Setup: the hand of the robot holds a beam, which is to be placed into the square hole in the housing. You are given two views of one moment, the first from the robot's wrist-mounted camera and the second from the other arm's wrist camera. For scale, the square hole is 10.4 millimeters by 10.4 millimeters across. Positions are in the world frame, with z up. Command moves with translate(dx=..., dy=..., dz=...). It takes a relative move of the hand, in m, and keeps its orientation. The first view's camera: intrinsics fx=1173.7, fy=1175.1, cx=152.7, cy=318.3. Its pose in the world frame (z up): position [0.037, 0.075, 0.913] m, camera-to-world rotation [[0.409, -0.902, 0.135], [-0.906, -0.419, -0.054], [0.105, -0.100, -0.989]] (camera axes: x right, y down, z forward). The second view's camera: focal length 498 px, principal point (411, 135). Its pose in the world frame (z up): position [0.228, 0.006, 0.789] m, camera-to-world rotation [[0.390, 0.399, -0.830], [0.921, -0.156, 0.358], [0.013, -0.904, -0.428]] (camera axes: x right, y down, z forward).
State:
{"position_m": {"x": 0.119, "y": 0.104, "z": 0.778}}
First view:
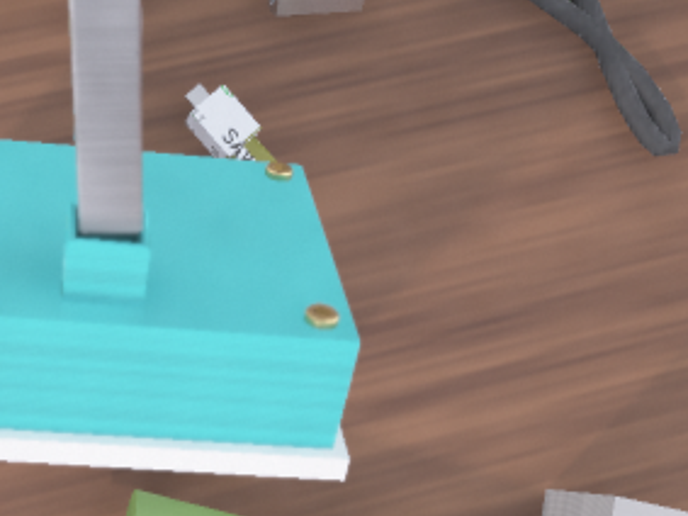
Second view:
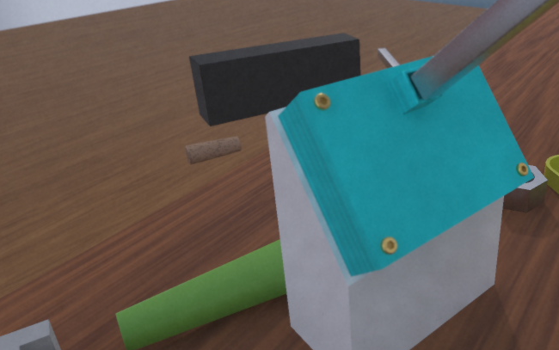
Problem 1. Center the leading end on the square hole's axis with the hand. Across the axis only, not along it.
translate(dx=-0.001, dy=0.000, dz=0.001)
